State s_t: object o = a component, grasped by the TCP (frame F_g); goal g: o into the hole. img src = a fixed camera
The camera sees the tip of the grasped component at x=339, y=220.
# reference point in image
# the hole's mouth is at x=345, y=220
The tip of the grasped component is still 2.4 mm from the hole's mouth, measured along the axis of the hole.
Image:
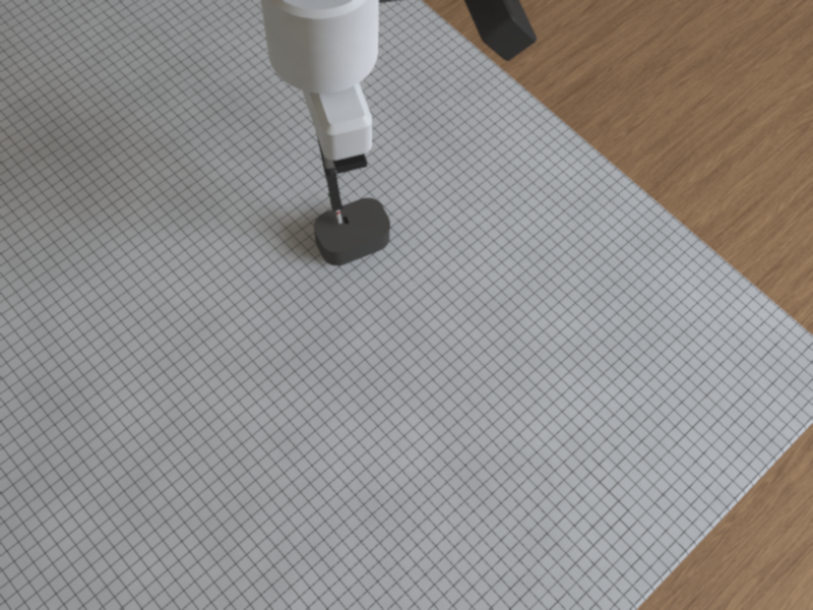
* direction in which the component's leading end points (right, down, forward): [0.07, 0.61, 0.79]
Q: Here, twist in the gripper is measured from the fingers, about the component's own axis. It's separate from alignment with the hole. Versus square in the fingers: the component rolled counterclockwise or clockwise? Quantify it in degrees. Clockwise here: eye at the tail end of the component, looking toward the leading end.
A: Hard to tell from this view: probably between 28° clockwise and 6° counterclockwise. A closer look or another angle would help.
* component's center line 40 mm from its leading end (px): x=331, y=181
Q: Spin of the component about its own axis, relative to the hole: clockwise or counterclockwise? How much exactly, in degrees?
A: Can't tell exactly from this view: somewhere between 25° clockwise and 9° counterclockwise. I'd look again from closer, or from another side.
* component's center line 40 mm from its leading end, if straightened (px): x=337, y=190
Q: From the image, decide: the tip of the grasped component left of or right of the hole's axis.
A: left
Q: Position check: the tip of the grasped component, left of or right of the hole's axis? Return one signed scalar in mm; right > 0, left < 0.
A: -4.5
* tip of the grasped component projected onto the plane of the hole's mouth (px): x=339, y=222
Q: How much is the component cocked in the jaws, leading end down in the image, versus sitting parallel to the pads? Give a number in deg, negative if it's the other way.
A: +13
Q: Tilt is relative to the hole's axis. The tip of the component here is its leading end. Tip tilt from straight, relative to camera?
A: 12° toward the camera.
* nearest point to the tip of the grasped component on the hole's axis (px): x=345, y=218
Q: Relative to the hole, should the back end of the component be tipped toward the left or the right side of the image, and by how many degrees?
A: Toward the right side, 6 degrees
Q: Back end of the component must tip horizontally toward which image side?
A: Right
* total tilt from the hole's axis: 14°
